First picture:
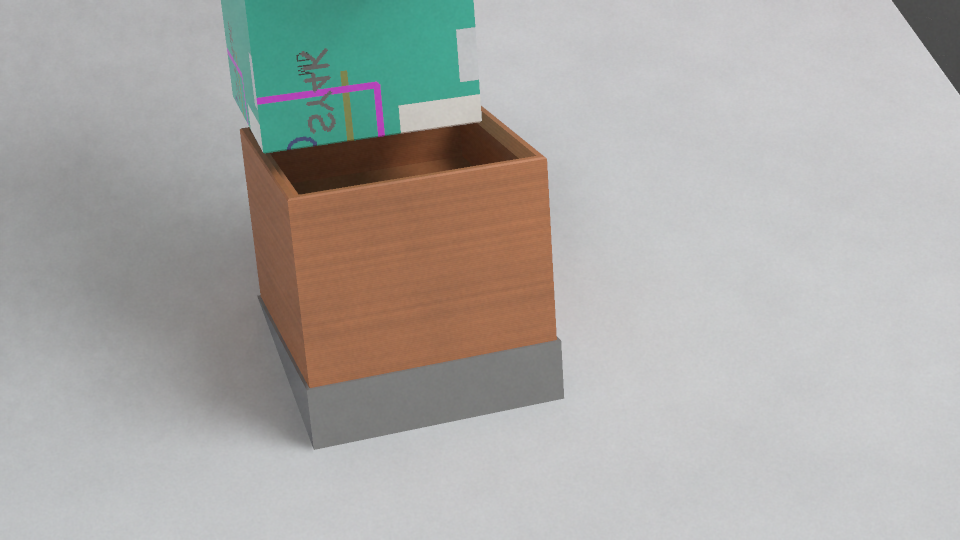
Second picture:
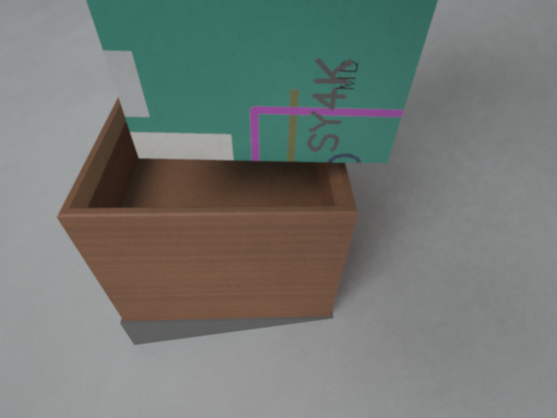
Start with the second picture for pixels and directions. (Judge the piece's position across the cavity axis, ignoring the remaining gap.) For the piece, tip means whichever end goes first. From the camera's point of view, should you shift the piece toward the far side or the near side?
The near side
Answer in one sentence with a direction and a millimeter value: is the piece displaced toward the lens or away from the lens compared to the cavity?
It is displaced 3.8 mm away from the lens.
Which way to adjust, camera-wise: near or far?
Near.
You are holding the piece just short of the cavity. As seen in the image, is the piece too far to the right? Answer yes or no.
Yes
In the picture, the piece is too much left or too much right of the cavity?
Too much right
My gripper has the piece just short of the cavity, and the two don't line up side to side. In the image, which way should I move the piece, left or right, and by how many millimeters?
Left, 11.3 mm
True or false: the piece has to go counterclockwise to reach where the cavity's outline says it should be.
True.
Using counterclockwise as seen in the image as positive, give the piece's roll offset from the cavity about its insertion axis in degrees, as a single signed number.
-2.2
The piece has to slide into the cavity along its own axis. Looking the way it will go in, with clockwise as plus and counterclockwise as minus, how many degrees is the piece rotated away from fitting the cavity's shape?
+2.2°
